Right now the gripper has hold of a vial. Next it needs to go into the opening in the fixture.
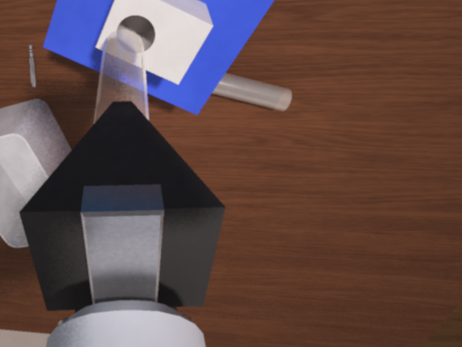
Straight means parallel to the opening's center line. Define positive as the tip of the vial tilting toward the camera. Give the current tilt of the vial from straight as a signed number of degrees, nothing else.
5.0
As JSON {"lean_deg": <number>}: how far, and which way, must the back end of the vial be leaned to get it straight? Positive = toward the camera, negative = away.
{"lean_deg": 5.0}
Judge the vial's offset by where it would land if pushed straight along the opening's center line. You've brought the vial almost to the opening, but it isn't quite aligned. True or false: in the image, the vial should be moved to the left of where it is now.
False
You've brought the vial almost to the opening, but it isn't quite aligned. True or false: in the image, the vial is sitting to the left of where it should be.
True
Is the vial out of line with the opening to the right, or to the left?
left
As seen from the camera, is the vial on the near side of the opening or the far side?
far
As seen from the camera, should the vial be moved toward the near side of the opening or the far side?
near
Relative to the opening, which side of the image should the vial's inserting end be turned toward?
Right
